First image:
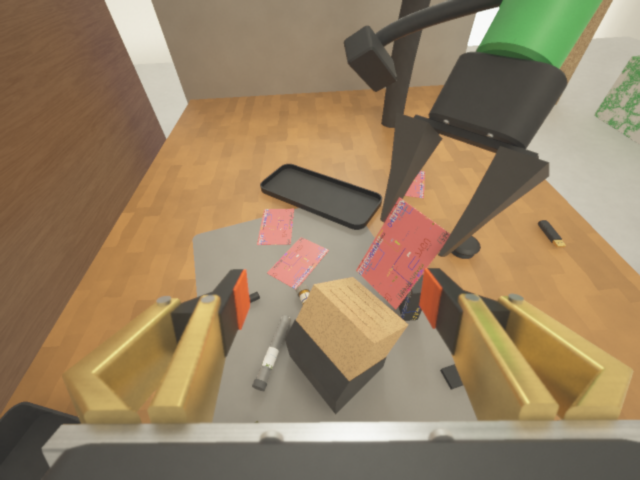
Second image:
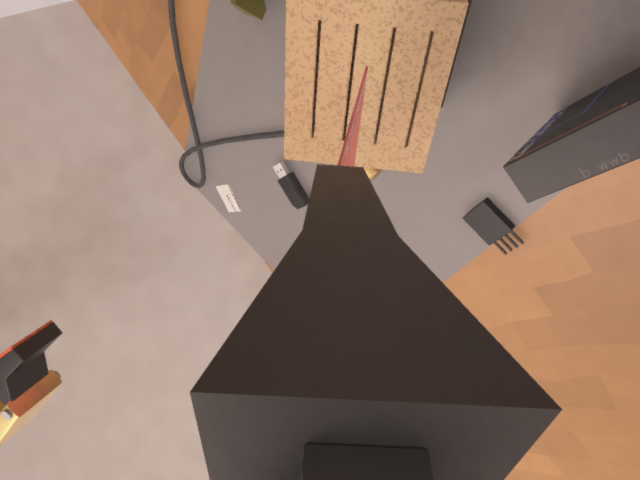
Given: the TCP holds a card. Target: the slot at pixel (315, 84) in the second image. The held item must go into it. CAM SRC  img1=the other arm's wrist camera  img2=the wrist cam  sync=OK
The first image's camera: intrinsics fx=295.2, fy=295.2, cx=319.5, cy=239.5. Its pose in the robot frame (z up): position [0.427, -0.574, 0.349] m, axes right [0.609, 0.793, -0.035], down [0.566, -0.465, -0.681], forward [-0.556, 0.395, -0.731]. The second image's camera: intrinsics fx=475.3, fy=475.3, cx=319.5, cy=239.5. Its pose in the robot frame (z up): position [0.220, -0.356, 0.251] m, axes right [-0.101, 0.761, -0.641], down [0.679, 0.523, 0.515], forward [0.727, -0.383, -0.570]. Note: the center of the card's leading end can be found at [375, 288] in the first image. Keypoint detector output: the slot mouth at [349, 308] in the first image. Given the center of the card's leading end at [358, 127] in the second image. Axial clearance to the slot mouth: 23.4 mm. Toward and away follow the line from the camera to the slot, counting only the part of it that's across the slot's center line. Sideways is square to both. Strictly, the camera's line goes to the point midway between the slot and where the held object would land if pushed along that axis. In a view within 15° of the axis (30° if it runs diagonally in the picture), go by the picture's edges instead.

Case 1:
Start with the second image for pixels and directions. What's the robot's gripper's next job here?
Swing the card's rear end 7 deg right and 5 deg towards the camera, pivoting on its tip. Shift the card 20.0 mm left and 4.0 mm towards the camera. Then guide it straight in.
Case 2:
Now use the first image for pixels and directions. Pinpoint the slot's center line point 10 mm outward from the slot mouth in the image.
[354, 300]
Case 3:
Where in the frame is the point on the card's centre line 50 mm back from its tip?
[401, 248]
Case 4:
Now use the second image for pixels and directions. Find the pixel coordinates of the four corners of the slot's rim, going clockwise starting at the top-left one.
[318, 23], [321, 23], [313, 136], [311, 136]
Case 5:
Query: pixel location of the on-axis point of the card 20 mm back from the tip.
[350, 158]
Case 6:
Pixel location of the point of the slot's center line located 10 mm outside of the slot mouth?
[313, 96]
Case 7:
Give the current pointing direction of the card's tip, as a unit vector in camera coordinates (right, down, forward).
[0.21, -0.74, 0.64]
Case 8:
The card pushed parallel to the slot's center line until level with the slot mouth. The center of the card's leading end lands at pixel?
[360, 98]
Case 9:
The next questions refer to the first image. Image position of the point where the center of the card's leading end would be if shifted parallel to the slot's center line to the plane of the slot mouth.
[363, 307]
